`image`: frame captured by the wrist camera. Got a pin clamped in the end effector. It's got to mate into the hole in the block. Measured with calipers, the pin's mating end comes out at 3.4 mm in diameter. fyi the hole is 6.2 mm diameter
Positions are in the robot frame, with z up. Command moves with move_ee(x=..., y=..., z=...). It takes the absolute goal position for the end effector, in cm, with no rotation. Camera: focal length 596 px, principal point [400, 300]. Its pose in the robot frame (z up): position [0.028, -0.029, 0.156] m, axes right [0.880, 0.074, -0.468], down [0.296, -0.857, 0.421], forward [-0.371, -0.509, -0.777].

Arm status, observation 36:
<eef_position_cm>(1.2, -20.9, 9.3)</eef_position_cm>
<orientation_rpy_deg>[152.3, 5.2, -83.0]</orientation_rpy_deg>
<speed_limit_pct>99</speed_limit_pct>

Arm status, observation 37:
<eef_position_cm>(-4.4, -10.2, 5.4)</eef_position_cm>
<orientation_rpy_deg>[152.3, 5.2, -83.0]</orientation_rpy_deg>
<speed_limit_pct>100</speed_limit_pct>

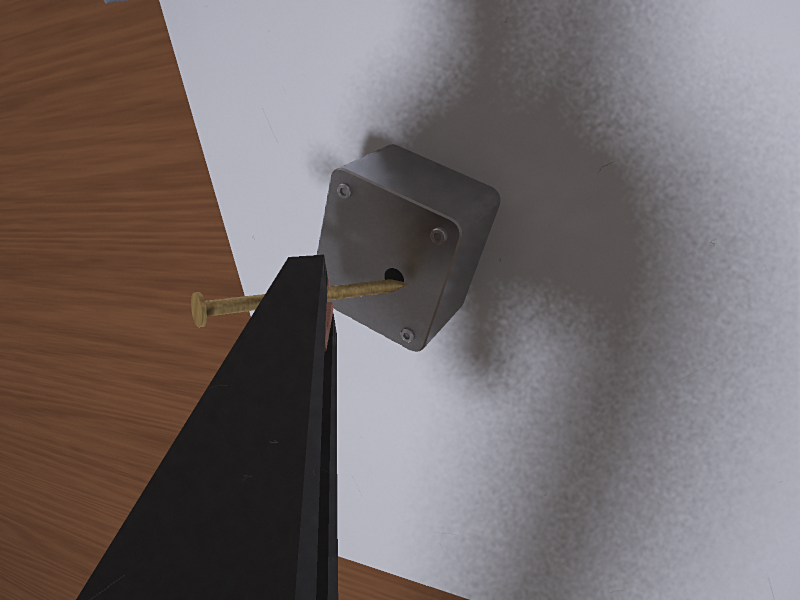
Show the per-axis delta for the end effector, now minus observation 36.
(-5.6, 10.7, -3.9)

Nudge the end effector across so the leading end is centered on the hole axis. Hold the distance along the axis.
move_ee(x=-4.9, y=-10.2, z=5.4)

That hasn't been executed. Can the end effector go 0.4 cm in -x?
move_ee(x=-4.8, y=-10.2, z=5.4)
